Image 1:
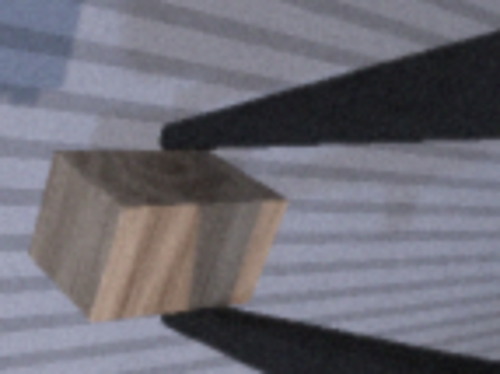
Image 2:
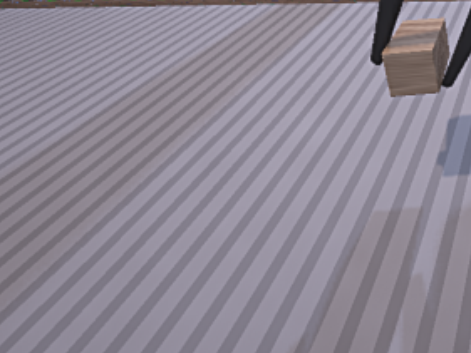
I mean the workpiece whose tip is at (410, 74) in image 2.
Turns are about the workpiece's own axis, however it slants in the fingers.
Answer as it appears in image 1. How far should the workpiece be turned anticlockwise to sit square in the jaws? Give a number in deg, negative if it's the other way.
26

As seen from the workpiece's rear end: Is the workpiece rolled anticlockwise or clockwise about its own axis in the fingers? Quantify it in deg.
Clockwise, 26 deg

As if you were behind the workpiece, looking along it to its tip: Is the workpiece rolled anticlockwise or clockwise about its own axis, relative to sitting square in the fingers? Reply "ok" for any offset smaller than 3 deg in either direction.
Clockwise

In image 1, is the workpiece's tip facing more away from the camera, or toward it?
Away

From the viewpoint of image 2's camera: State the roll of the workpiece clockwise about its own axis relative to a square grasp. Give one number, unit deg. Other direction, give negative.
-26
